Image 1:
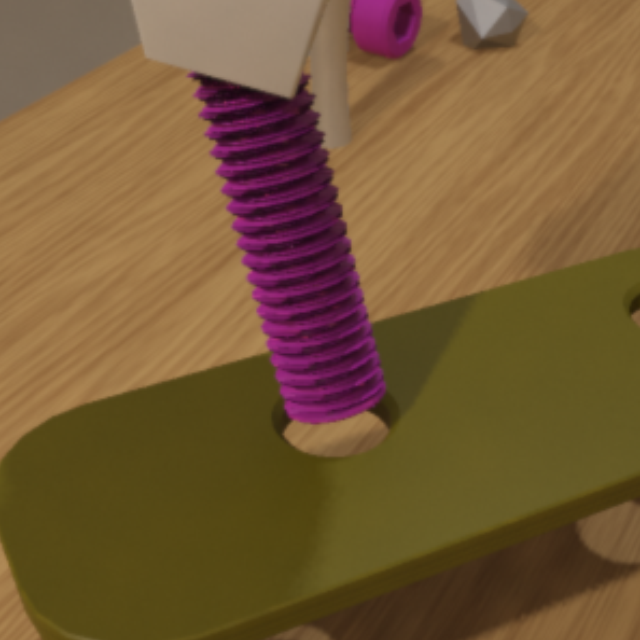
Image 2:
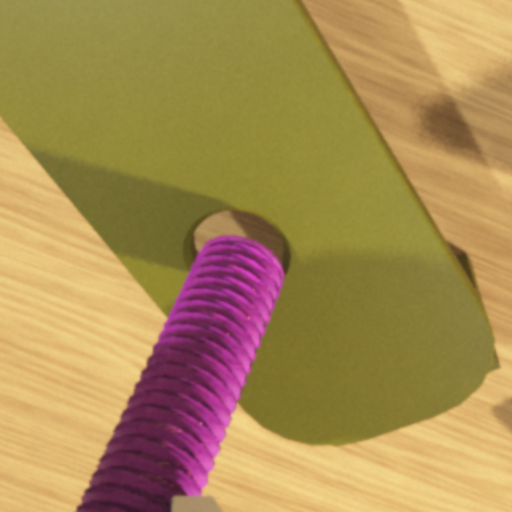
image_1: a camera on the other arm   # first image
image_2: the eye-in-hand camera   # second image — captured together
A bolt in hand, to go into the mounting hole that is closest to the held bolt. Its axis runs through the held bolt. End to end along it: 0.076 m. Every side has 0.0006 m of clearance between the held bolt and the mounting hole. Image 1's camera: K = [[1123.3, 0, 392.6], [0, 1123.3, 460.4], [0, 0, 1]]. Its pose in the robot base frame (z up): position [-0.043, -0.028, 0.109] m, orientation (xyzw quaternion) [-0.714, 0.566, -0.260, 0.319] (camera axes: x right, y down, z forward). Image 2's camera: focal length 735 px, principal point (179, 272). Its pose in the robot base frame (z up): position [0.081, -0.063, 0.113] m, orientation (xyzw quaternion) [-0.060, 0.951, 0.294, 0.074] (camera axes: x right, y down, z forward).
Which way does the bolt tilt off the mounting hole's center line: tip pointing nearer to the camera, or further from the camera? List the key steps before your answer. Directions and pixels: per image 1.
If it were straight, the bolt would be seen about 52° from end-on
It's seen about 67° from end-on
Its rear end leans 67 - 52 = 15° further from the camera, so its tip points nearer to the camera
=> Nearer
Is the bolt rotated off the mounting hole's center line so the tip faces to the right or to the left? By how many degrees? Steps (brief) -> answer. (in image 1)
Tip at (336, 401)
30 mm back along its center line: (285, 208)
If it were straight, that would be at (331, 223)
The difference has a component of 47.1 px to the left
At about 7.4 px/mm, that's 47.1 / 7.4 = 6.4 mm
Its rear end leans asin(6.4 / 30) = 12° that way, so its tip points to the right
=> 12 deg right
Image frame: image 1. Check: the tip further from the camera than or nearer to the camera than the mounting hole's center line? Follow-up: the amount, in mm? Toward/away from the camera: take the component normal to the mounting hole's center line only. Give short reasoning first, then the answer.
Image 1: tip at (336, 401), mounting hole at (336, 414)
Image 2: tip at (242, 265), mounting hole at (236, 255)
Let g be the gap along the axis, d the offset away from image 1's camera, and s the offset to the right in image 1
s ≈ 0.2 mm
In image 1 it looks 2.0 mm out along the axis: 0.78 g + 0.63 d = 2.0
In image 2 it looks 1.4 mm across the axis (right is positive): -0.94 d - 0.34 s = 1.4
Solving: g = 3.8 mm, d = -1.6 mm
=> 1.6 mm nearer
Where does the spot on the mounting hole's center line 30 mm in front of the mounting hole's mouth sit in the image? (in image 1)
(330, 243)
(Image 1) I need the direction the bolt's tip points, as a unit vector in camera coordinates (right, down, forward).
[0.22, 0.86, 0.45]
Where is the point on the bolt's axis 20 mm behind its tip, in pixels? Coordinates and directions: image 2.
(204, 353)
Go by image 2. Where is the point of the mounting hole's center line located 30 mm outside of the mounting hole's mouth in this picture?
(213, 362)
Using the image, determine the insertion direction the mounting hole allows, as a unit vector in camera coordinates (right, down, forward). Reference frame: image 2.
[0.18, -0.55, 0.82]
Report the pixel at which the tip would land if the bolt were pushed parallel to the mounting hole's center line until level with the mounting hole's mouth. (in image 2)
(244, 253)
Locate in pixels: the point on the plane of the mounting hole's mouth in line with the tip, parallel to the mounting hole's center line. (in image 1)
(337, 420)
